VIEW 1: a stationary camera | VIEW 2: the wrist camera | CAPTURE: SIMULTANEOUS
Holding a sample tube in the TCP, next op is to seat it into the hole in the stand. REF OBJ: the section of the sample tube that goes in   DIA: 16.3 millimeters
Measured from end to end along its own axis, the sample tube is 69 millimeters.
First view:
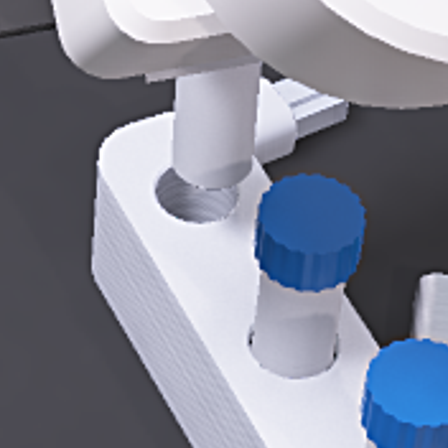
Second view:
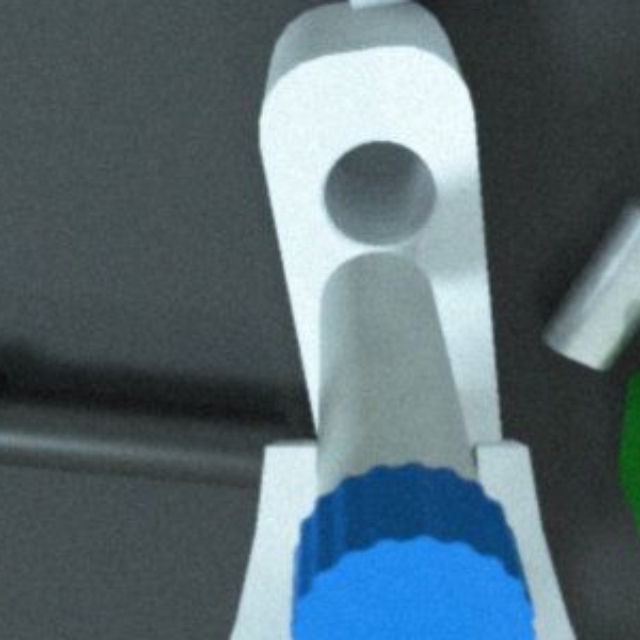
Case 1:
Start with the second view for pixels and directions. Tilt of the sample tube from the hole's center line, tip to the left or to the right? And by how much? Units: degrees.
left, 0.7 deg

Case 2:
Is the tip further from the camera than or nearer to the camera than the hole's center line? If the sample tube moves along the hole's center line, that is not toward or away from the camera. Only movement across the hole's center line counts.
further

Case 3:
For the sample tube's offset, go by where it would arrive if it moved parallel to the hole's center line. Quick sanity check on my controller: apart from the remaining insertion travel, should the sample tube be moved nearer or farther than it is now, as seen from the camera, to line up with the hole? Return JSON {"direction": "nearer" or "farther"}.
{"direction": "nearer"}

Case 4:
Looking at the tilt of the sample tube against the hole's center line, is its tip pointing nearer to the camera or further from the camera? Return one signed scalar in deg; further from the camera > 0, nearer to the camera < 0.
3.9

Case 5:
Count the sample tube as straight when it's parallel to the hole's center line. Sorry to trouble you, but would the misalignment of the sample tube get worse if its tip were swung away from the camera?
Yes
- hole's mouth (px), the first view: [197, 190]
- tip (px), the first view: [211, 163]
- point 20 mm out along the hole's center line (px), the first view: [203, 124]
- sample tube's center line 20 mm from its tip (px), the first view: [217, 90]
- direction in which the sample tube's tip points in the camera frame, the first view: [0.00, 0.73, 0.68]
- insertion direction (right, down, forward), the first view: [-0.01, 0.69, 0.73]
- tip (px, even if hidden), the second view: [376, 303]
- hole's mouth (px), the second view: [380, 196]
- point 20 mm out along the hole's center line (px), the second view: [385, 251]
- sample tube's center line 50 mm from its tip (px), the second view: [398, 504]
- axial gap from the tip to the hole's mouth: 17.9 mm
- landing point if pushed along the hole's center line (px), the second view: [372, 250]
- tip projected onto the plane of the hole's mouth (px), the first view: [205, 222]
